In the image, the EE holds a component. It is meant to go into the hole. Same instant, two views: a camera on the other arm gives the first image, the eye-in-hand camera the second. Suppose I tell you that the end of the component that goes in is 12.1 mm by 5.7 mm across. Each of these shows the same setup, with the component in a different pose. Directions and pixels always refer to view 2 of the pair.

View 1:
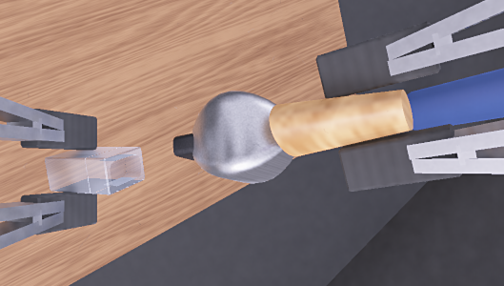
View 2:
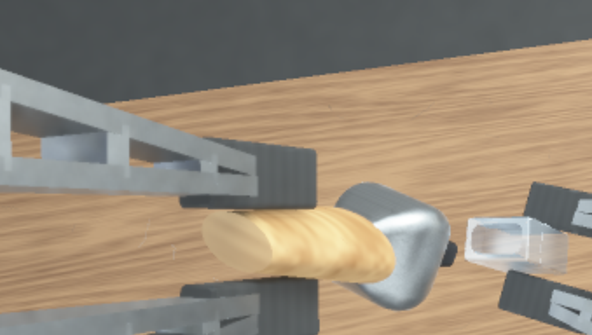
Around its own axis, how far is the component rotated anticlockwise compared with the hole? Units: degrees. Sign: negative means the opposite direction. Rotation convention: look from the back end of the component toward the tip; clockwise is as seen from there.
-21

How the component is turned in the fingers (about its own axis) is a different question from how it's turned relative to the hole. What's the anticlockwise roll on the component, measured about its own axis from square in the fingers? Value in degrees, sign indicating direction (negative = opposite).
-21

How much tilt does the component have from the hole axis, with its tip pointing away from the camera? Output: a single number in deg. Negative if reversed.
3

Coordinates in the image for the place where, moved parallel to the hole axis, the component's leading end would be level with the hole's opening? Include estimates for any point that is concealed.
(473, 259)

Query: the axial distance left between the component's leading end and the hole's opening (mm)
18

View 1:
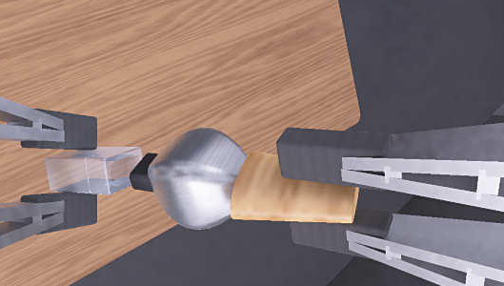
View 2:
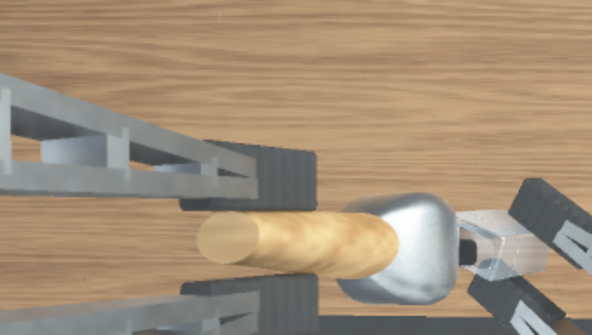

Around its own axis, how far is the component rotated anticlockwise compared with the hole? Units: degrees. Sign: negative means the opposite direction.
22

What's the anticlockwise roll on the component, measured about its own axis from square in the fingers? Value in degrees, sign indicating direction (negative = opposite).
1

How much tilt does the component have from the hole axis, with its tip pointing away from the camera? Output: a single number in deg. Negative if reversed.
-1

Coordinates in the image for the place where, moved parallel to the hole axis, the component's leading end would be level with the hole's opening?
(473, 250)

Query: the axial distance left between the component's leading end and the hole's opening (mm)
7

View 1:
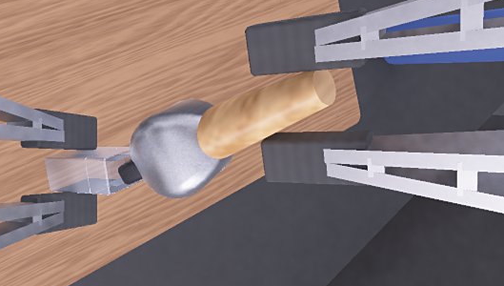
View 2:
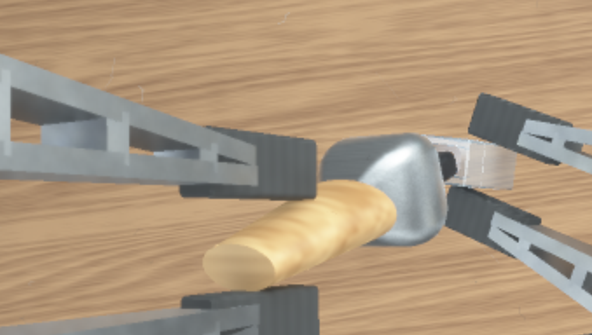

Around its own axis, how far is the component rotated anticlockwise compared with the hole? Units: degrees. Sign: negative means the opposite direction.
8

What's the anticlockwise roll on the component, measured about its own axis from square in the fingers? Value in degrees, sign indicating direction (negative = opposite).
0

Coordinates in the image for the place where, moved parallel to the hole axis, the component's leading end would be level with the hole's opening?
(446, 165)

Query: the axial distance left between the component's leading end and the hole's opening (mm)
5

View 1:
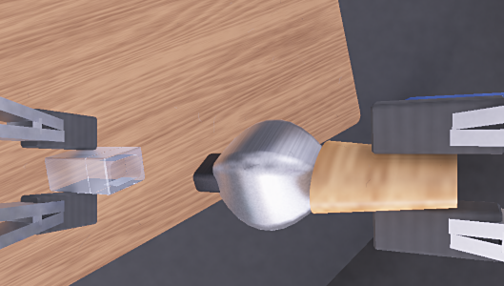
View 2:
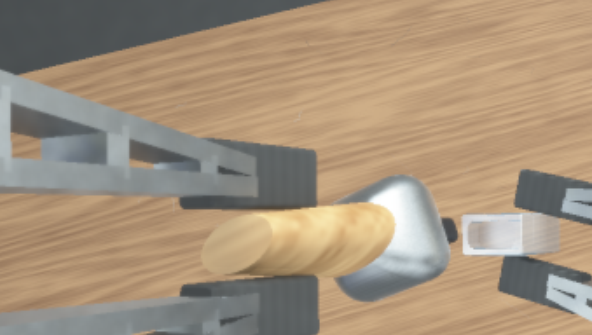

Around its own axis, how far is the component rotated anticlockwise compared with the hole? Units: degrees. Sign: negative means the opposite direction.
19

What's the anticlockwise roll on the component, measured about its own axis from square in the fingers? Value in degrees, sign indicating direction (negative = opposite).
19

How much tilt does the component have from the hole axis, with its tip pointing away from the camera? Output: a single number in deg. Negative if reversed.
0

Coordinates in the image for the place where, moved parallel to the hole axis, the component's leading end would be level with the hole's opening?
(491, 234)

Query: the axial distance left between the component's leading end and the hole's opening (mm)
26

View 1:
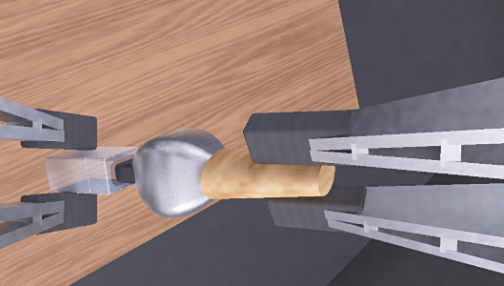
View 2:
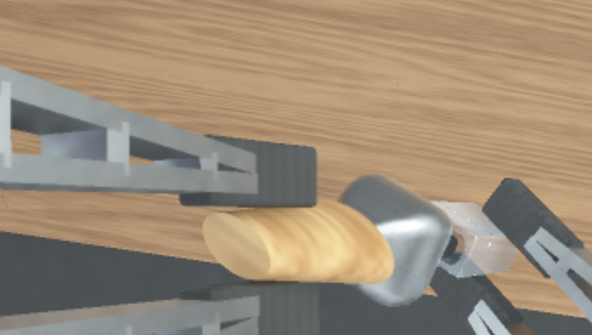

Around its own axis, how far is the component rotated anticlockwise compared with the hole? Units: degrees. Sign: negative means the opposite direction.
0

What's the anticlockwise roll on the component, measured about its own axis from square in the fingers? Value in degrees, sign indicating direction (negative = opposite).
-29

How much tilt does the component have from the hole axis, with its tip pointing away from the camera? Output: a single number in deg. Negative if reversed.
0

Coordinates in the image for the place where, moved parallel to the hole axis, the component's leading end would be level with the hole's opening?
(435, 237)

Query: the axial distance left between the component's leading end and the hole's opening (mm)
0

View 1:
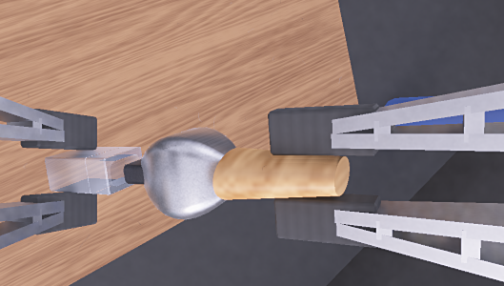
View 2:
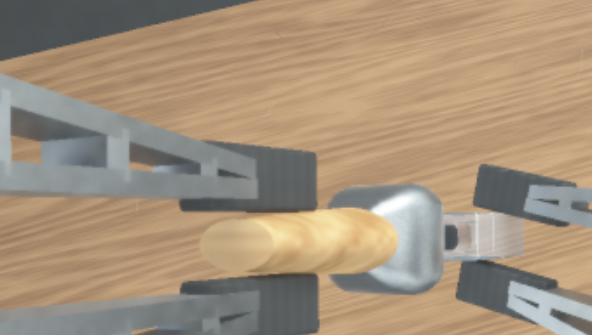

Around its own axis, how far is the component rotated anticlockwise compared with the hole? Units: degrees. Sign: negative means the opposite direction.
0

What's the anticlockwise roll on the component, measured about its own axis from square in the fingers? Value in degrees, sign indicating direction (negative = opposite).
0

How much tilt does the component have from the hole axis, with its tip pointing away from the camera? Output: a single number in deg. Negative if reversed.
0

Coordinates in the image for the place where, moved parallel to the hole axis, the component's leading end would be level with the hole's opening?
(444, 236)

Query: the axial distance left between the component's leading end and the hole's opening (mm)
4
